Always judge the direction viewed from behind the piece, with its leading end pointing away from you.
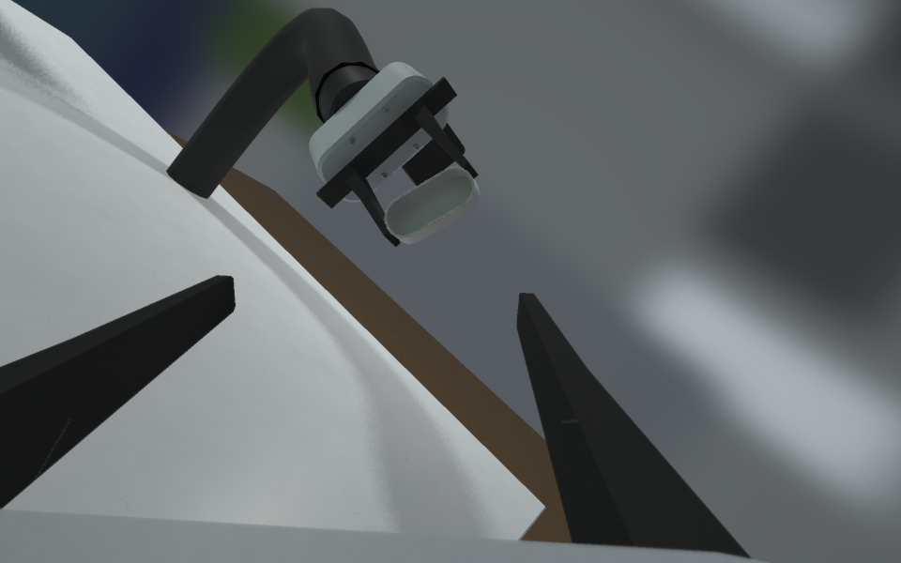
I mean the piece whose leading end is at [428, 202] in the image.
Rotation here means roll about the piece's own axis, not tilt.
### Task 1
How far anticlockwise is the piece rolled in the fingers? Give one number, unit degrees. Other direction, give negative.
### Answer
12
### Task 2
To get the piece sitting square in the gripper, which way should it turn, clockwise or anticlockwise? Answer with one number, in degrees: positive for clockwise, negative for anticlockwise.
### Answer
12
